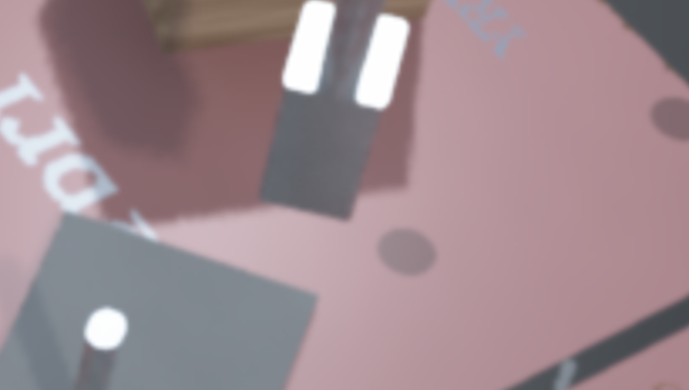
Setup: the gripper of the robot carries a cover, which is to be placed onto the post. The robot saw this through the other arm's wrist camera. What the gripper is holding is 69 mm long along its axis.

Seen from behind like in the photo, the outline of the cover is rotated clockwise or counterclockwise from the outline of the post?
counterclockwise

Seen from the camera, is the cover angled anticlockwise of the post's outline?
Yes

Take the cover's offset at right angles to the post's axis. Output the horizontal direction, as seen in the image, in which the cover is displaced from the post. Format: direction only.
right

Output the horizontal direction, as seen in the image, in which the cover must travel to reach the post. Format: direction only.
left

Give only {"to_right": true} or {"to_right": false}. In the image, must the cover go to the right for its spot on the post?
{"to_right": false}

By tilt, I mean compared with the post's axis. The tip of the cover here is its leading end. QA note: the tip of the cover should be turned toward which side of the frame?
Left

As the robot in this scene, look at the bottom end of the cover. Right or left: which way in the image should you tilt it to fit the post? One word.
left

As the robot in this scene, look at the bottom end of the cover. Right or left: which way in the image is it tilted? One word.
right

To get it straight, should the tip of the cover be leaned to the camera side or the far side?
Lean it 2° to the camera side.

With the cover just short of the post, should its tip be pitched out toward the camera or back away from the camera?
Out toward the camera

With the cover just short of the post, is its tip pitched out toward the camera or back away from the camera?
Back away from the camera

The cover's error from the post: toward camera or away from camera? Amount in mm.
Away from camera, 24.8 mm.

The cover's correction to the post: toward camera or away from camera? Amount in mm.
Toward camera, 24.8 mm.
